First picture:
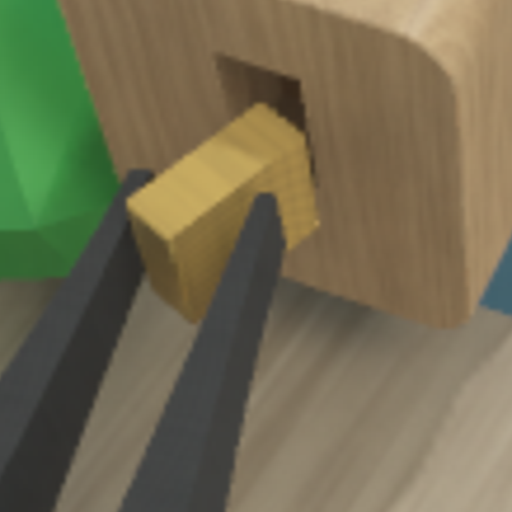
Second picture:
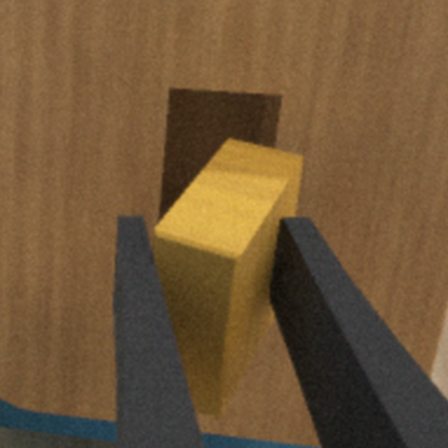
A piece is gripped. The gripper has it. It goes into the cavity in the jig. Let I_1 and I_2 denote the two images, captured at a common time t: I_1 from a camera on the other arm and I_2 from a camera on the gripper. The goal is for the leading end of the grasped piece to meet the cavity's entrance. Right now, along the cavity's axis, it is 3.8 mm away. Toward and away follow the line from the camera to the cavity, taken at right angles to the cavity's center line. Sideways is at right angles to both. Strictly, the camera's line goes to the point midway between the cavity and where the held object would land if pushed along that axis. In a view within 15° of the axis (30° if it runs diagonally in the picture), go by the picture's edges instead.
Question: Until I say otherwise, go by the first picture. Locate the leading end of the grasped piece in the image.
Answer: (292, 164)
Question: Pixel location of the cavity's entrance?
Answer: (268, 122)
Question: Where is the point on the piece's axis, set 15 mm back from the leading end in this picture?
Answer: (220, 220)
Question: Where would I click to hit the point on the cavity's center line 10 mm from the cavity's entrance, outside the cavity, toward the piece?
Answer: (238, 169)
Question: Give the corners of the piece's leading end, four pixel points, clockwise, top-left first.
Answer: (264, 104), (304, 135), (318, 221), (280, 191)
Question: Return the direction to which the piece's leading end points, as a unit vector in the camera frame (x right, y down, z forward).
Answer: [0.65, -0.61, 0.45]
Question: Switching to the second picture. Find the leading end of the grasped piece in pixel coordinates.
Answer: (256, 220)
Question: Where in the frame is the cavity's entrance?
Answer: (215, 181)
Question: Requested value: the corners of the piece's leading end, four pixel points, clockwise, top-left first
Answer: (233, 141), (300, 157), (279, 297), (217, 278)
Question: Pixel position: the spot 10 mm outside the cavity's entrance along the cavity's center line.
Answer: (218, 220)
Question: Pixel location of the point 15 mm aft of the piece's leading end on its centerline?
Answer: (221, 275)
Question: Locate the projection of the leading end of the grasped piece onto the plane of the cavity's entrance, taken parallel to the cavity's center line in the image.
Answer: (254, 206)
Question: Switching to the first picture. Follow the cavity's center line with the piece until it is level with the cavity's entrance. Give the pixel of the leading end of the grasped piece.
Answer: (302, 147)
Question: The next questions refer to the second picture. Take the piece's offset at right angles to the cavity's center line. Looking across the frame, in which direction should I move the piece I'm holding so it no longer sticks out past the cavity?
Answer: To the left.
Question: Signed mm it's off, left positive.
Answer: -4.9 mm
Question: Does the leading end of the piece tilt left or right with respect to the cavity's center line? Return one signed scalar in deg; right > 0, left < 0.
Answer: 20.0
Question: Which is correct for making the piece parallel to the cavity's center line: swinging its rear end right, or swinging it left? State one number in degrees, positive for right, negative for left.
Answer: 20.0
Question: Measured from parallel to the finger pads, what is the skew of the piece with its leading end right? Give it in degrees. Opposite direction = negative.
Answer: 29.6
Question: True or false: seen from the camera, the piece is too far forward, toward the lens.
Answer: False
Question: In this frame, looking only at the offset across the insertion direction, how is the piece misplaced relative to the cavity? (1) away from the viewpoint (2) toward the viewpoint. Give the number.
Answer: 1
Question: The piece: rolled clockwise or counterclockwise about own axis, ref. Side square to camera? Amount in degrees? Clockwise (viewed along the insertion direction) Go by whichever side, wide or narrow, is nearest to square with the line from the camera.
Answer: 20.7 deg counterclockwise
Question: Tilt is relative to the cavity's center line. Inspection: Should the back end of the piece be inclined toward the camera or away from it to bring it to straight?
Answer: The back end should be inclined 5.2° away from the camera.
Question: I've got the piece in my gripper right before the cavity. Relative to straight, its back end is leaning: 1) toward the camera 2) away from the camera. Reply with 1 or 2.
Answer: 1
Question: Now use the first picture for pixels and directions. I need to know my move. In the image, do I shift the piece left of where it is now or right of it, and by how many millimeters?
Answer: Left of it, 6.5 mm
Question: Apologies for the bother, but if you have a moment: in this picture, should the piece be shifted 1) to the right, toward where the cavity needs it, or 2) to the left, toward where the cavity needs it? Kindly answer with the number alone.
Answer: 2
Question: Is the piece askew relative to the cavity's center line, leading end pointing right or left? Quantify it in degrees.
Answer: 19.2 deg right
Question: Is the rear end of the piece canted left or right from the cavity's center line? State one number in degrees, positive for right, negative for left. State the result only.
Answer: -19.2
